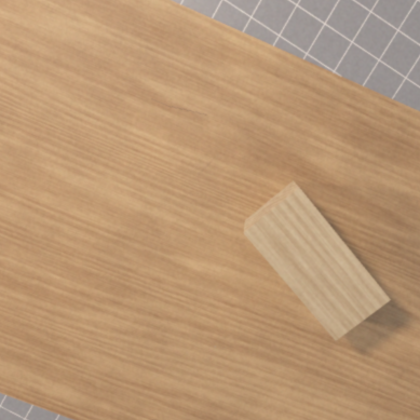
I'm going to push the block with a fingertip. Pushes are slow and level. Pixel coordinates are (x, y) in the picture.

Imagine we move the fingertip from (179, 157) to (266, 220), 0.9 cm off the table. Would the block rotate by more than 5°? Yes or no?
No
